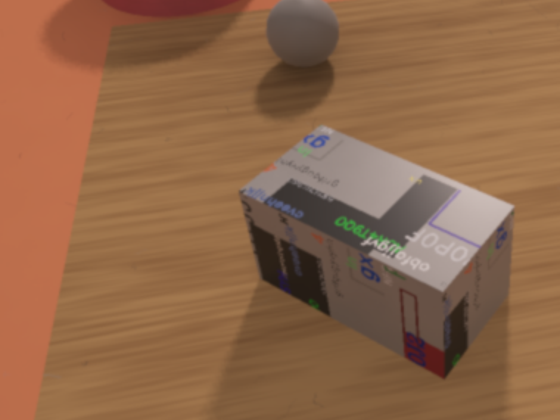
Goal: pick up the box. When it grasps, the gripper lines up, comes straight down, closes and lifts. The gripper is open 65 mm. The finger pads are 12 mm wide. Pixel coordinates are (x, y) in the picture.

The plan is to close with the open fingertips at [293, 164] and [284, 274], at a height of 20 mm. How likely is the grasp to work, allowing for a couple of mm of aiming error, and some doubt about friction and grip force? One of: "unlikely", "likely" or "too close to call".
unlikely
